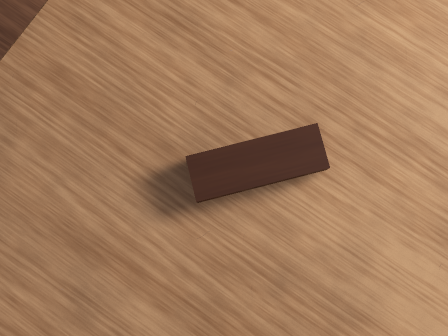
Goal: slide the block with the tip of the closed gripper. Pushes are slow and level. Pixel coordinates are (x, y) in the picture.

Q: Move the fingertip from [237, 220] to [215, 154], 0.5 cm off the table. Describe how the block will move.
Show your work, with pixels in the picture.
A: In the picture, it goes mostly up.
The center of mass is at [257, 163].
The push's line passes left of the center of mass.
Pushing up, left of the center of mass, turns it clockwise.
Answer: It slides, and turns clockwise by about 40° (seen from above).
